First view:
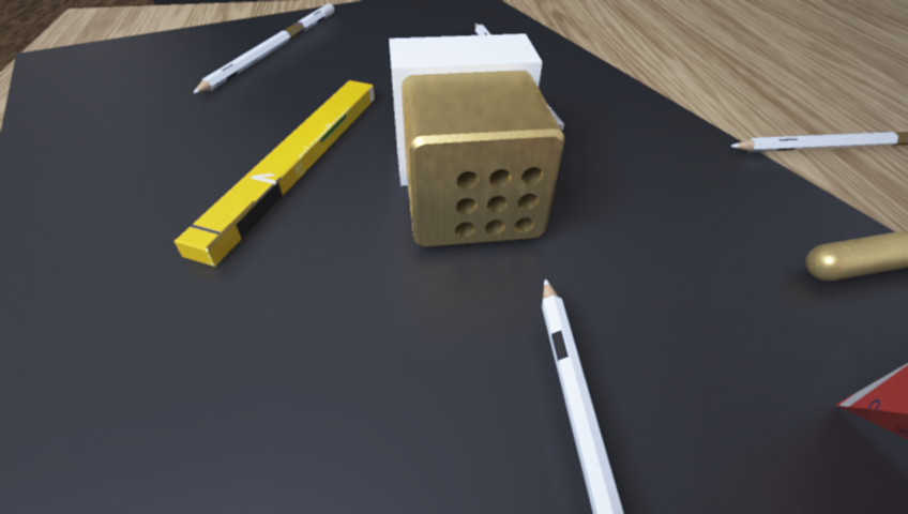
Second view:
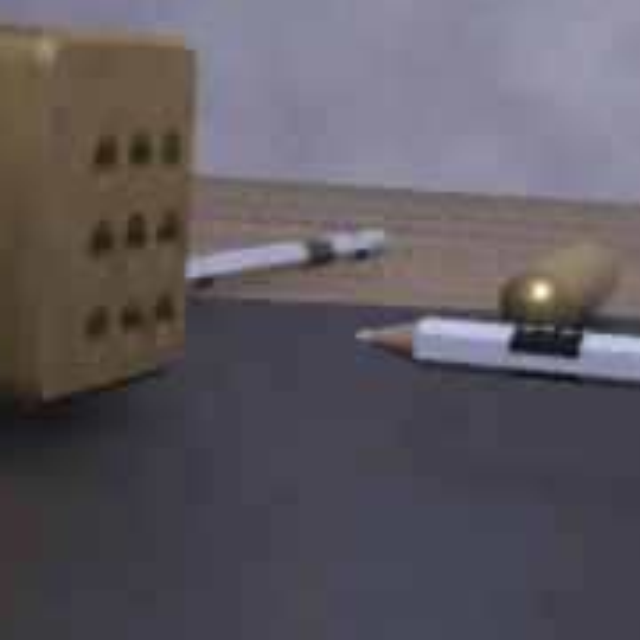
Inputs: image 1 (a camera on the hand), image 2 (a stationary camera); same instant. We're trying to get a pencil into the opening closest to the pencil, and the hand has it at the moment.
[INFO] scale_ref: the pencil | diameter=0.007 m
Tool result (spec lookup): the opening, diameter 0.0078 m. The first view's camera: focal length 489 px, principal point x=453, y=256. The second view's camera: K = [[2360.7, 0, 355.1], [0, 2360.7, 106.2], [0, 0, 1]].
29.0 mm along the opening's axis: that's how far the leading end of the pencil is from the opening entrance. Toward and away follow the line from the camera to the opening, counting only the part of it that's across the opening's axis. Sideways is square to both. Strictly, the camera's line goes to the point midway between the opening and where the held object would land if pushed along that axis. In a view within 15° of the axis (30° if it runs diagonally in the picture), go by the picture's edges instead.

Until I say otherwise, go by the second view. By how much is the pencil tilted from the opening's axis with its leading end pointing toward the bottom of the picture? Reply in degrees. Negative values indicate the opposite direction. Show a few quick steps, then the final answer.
Leading end at x=356, y=336
30 mm back along its center line: x=562, y=356
If it were straight, that would be at x=565, y=355
The difference has a component of 1.3 px toward the bottom of the picture
At about 7.39 px/mm, that's 1.3 / 7.39 = 0.2 mm
Its back end leans asin(0.2 / 30) = 0° that way
Final answer: 0
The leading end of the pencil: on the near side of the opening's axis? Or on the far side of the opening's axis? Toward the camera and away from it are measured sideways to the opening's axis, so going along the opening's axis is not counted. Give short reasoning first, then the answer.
The second view: leading end at x=356, y=336, opening at x=163, y=317
The first view: leading end at x=545, y=280, opening at x=524, y=225
Let g be the gap along the axis, d the offset away from the second view's camera, and s the offset downward in the second view
s ≈ 0.1 mm
In the second view it looks 27.2 mm out along the axis: 0.93 g + 0.38 d = 27.2
In the first view it looks 0.7 mm across the axis (right is positive): 0.88 d - 0.47 s = 0.7
Solving: g = 28.9 mm, d = 0.8 mm
Final answer: Far side
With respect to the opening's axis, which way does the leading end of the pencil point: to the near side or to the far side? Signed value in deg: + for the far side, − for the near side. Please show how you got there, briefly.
If it were straight, the pencil would be seen about 73° from end-on
It's seen about 69° from end-on
Its back end leans 73 - 69 = 4° to the near side, so its leading end points to the far side
Final answer: 4
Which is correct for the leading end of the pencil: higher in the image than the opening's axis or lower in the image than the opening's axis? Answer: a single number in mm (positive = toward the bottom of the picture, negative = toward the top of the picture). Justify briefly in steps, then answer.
Leading end at x=356, y=336, opening at x=163, y=317
Gap along the axis ≈ 29.0 mm
Pushed straight in, it lands at x=165, y=319
Its miss has a component of 1.0 px toward the bottom of the picture
Scale that way ≈ 6.98 px/mm
Offset = 1.0 / 6.98 = 0.1 mm
Final answer: 0.1
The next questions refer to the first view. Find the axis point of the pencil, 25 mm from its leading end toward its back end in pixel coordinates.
x=561, y=340
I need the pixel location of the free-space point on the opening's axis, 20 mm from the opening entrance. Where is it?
x=537, y=261
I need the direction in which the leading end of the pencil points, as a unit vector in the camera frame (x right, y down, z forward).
[-0.07, -0.71, 0.70]
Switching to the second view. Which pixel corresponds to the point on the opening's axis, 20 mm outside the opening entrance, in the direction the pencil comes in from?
x=294, y=329
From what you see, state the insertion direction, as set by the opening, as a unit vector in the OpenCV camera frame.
[-0.95, -0.06, 0.31]
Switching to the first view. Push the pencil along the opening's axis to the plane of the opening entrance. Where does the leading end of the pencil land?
x=526, y=225
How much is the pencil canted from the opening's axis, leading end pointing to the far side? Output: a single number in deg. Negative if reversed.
1
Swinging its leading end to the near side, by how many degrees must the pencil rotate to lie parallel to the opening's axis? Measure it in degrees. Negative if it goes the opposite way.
1
